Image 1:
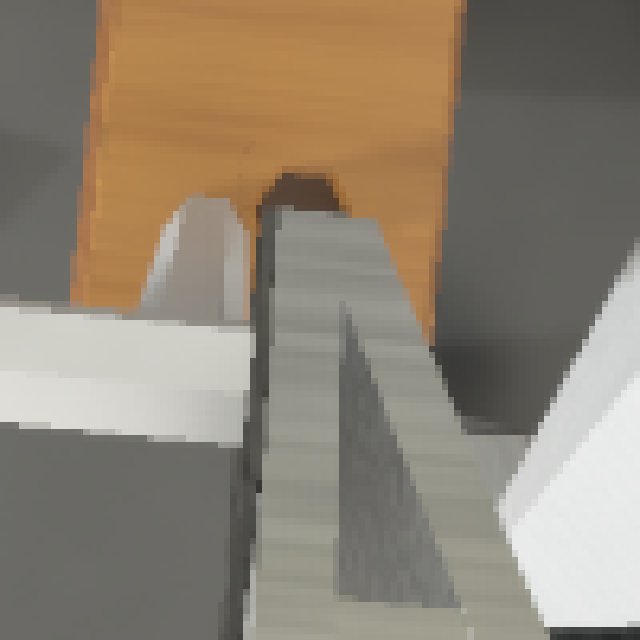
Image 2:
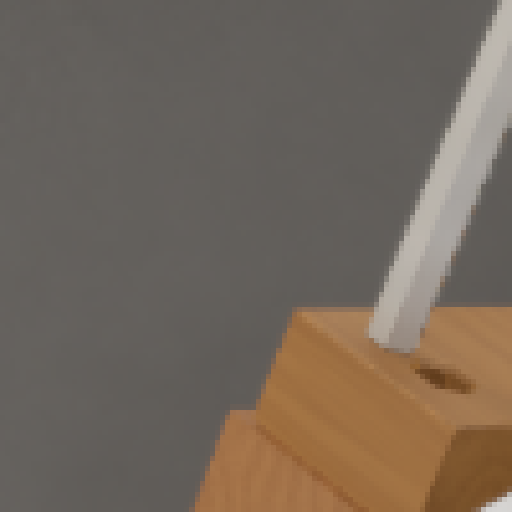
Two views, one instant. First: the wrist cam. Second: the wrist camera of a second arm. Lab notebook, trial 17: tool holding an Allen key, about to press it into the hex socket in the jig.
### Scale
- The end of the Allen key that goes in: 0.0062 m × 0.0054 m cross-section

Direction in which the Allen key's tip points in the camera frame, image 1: [-0.02, 0.00, 1.00]
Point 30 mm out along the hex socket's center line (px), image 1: (314, 269)
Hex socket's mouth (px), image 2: (443, 376)
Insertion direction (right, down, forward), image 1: [-0.03, -0.01, 1.00]
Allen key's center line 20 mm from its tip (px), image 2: (457, 178)

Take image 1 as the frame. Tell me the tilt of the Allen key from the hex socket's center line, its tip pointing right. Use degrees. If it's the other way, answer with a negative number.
0

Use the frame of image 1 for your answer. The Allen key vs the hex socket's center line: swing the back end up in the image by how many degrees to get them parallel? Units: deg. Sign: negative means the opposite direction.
-1

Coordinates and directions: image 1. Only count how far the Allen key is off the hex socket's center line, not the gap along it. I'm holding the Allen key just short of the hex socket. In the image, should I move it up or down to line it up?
up

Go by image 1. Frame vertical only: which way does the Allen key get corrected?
Toward the top
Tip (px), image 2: (390, 343)
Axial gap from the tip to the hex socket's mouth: 0.2 mm
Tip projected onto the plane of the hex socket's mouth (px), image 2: (389, 345)
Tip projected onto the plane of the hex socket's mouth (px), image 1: (205, 232)

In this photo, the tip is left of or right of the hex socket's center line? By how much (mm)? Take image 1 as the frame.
7.1 mm left

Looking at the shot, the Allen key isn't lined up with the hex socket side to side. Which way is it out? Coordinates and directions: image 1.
Left
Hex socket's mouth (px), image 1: (300, 216)
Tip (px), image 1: (205, 232)
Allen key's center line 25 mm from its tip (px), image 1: (199, 273)

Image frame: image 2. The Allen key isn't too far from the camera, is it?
Yes, it is.
